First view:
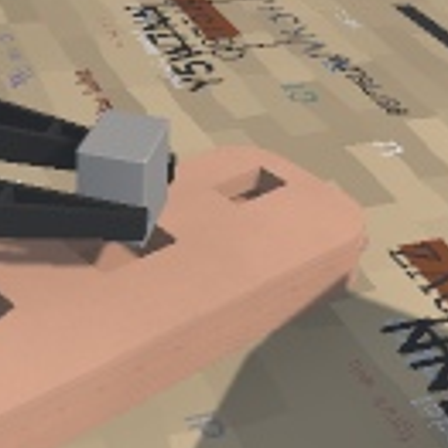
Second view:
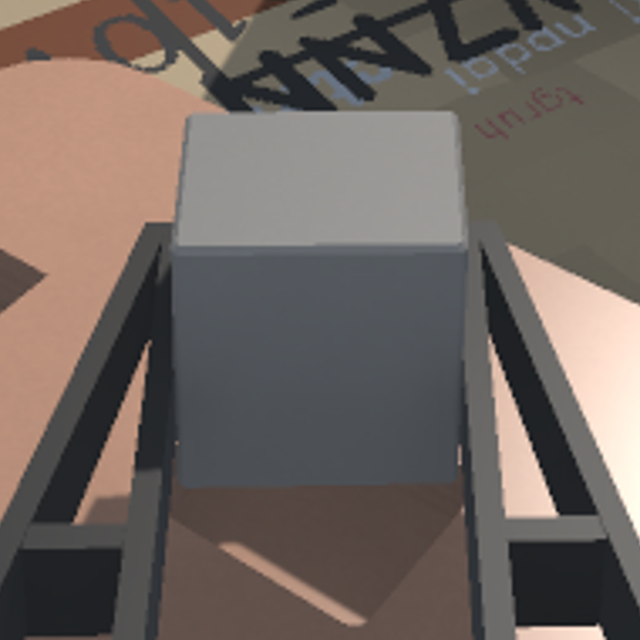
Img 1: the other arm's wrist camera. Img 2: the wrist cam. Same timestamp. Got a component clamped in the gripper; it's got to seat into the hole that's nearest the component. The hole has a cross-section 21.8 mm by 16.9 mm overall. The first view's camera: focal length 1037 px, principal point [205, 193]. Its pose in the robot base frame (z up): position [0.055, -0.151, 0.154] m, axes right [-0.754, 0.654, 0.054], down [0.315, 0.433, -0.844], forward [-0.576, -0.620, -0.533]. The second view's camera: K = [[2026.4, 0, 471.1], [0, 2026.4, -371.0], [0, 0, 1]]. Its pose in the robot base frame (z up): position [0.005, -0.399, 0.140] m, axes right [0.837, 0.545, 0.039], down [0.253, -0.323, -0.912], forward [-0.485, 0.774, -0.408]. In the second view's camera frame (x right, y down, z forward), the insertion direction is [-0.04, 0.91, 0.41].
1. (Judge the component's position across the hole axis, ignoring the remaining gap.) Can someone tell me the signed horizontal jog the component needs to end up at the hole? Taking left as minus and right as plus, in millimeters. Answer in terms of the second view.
-0.8 mm
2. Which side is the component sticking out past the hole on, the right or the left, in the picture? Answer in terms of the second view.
right
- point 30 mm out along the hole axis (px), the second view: [311, 171]
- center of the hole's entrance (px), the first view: [119, 240]
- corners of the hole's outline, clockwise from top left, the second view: [126, 491], [265, 358], [487, 478], [359, 632]
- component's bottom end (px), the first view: [123, 218]
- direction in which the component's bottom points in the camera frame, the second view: [-0.04, 0.91, 0.41]
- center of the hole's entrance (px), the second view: [308, 485]
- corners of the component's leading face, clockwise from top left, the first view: [105, 191], [165, 201], [142, 247], [78, 236]
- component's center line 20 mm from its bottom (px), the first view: [124, 142]
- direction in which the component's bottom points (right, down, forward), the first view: [-0.06, 0.85, 0.53]
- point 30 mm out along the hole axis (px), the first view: [121, 126]
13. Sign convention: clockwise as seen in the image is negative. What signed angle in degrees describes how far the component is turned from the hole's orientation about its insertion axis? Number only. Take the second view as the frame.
36.3
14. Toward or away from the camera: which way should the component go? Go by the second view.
Toward the camera
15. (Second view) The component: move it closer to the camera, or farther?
Closer
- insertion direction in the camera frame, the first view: [-0.05, 0.84, 0.53]
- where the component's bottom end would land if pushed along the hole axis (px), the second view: [319, 474]
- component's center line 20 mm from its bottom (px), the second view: [321, 199]
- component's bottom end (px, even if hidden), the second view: [319, 409]
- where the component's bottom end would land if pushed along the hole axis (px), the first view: [122, 242]
